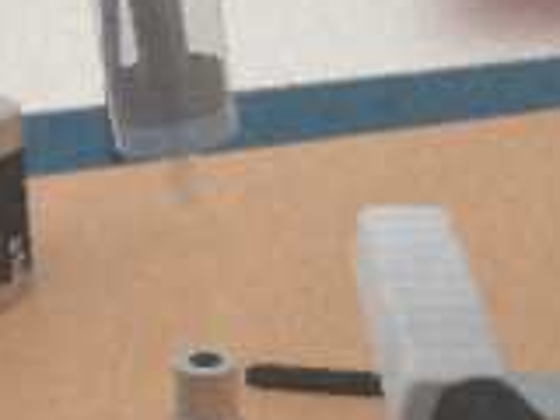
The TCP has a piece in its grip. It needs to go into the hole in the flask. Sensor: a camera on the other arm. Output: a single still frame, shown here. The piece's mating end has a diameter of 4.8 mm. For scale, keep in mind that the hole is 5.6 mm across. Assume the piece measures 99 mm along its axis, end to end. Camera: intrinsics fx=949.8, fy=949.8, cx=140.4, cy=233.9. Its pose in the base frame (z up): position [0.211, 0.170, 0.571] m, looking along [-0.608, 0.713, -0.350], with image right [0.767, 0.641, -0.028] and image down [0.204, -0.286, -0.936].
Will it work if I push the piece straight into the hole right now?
No. Swing the piece's rear end 8 deg right and 5 deg away from the camera, pivoting on its tip. Shift the piece 0.27 cm right and 0.12 cm away from the camera. Then push it straight in.

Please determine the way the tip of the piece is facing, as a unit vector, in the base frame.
[0.06, 0.15, -0.99]

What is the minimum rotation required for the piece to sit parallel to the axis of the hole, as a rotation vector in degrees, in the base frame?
[-8, 3, 0]

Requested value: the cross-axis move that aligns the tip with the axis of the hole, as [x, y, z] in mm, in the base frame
[1.4, 2.6, 0.0]

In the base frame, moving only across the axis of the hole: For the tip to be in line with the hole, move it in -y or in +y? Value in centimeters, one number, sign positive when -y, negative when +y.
-0.26

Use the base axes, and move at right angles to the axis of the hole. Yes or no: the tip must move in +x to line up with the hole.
Yes

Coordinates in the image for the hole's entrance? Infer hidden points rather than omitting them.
[205, 359]

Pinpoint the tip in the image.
[187, 204]

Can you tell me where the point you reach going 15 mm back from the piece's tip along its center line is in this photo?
[173, 114]

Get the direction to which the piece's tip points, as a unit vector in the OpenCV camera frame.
[0.17, 0.89, 0.41]

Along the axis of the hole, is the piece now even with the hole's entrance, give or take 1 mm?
No

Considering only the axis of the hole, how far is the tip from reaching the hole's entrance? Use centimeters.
2.81 cm

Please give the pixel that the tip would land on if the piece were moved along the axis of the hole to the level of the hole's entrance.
[189, 363]

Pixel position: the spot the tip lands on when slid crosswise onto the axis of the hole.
[204, 201]
